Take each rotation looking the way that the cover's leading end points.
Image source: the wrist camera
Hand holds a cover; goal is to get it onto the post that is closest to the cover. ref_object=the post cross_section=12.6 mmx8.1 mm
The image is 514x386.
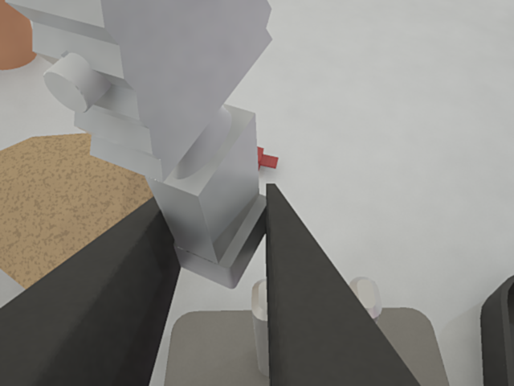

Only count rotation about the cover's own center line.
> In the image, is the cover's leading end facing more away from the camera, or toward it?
away
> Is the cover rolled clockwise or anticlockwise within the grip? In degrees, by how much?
26° clockwise
